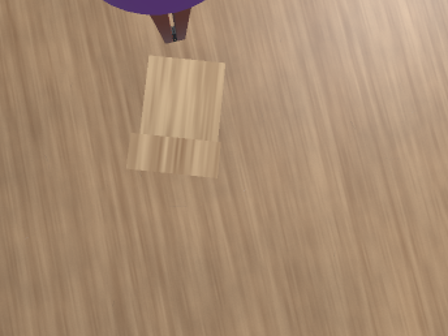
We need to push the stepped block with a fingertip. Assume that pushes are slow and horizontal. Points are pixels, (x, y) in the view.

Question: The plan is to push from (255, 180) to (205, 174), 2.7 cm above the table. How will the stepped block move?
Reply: It slides, and turns clockwise by about 15° (seen from above).
